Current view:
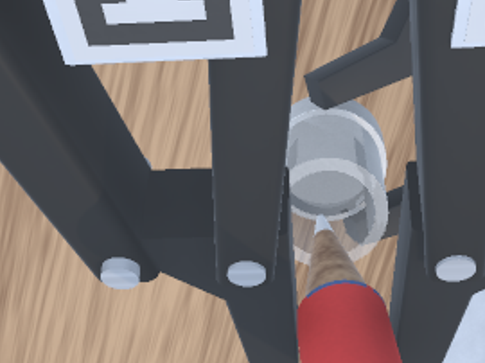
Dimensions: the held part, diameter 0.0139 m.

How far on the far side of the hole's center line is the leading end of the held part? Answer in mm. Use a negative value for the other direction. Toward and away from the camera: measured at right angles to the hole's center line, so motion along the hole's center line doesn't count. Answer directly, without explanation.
-14.2
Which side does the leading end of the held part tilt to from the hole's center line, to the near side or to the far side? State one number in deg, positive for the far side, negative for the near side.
-3
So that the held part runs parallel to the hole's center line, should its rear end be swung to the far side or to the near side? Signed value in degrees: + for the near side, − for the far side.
3
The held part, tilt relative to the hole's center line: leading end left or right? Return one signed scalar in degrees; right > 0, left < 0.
-5
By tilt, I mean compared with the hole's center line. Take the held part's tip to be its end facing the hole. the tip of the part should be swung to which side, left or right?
right
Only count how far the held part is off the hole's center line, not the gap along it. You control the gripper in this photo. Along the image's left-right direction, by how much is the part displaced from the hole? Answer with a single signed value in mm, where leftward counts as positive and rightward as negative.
+1.4 mm
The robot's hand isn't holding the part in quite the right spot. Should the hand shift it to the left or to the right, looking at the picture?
It should shift it to the right.
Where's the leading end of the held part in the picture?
(320, 217)
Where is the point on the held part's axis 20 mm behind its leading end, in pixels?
(332, 277)
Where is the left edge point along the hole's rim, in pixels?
(280, 216)
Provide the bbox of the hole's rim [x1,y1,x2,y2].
[280, 170, 375, 256]
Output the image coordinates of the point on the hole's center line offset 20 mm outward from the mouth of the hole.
(328, 259)
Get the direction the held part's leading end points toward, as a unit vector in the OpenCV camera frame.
[-0.04, -0.59, 0.80]
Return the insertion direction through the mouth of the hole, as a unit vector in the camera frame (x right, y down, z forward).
[0.06, -0.56, 0.82]
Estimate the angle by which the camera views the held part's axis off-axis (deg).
29
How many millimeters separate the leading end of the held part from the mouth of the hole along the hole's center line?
30.1 mm
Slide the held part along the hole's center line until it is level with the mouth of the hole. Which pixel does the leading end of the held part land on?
(319, 154)
